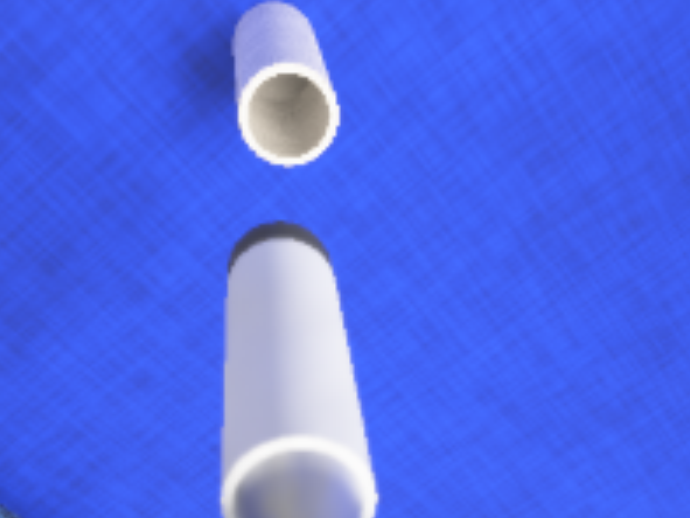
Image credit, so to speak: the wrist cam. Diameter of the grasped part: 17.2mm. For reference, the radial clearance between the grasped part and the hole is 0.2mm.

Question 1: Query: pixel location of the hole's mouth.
(288, 116)

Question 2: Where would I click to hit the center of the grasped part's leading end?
(279, 269)

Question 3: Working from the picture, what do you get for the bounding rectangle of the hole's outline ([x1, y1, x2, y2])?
[246, 72, 330, 158]

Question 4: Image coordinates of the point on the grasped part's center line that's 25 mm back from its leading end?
(285, 337)

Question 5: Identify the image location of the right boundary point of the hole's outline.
(329, 110)

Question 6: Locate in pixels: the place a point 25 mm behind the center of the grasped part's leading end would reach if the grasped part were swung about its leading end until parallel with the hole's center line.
(289, 344)

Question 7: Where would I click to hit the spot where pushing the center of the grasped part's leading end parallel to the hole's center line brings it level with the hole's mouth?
(263, 145)

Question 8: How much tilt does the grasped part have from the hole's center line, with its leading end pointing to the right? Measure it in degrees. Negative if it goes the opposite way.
1

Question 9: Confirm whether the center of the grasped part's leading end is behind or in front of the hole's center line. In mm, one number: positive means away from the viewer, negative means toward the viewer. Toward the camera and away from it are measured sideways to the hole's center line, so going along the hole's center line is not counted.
5.3

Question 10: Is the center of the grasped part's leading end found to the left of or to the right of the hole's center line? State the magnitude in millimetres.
6.2 mm left

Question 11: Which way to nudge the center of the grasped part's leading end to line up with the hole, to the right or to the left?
right

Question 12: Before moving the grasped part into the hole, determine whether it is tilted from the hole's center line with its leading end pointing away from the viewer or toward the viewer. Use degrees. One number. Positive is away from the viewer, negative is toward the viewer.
3

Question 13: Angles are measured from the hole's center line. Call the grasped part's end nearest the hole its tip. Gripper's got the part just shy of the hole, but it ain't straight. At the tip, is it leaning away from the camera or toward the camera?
Away
